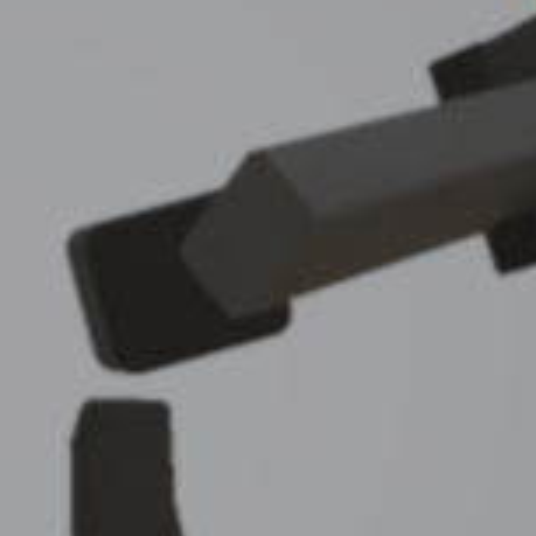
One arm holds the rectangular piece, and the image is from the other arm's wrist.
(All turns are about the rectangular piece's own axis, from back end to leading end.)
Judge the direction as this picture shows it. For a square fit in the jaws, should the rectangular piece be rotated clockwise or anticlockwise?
Clockwise
